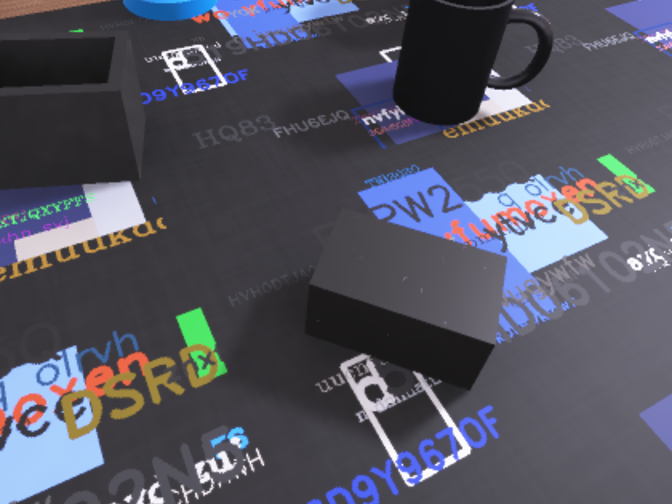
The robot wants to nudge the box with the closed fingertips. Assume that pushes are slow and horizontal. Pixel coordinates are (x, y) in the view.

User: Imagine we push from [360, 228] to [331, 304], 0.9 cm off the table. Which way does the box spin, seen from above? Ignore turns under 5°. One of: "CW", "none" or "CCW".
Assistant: CCW
